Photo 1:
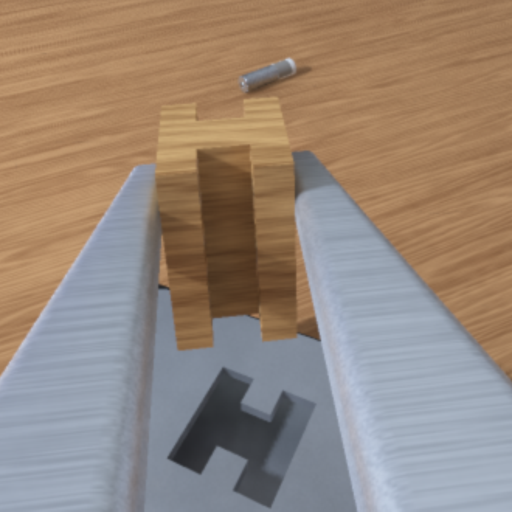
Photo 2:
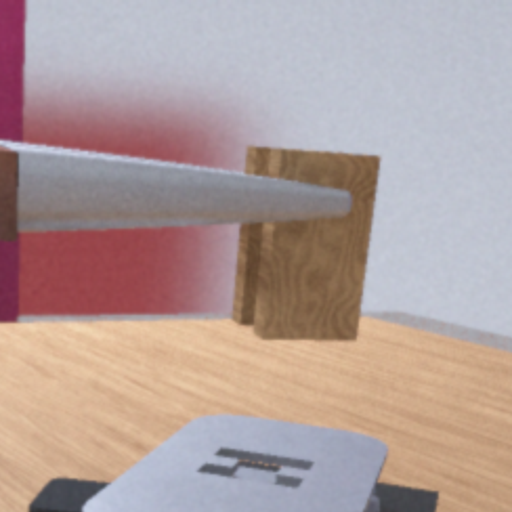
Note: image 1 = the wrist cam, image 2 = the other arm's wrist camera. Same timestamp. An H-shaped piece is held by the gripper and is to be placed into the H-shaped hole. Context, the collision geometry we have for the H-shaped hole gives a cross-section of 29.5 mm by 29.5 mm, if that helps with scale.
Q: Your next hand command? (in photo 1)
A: Roll the H-shaped piece 32° clockwise, as seen from its top. Shift the H-shaped piece 1.1 mm left and 5.6 mm towards the camera. Then slide it straight in.
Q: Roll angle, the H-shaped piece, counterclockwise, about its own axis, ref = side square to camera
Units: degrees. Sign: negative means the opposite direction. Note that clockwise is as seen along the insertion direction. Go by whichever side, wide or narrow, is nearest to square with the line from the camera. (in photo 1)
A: 0
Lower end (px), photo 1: [234, 298]
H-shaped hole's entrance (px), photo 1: [244, 430]
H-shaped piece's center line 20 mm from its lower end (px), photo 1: [229, 234]
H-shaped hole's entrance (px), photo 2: [257, 466]
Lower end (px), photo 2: [292, 330]
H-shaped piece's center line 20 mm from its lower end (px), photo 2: [300, 258]
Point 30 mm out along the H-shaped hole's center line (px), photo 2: [268, 366]
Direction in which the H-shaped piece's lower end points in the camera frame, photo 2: [-0.07, 0.94, 0.35]
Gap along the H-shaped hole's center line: 40.7 mm
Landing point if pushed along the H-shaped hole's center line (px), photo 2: [276, 467]
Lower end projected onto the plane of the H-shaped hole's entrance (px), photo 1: [246, 409]
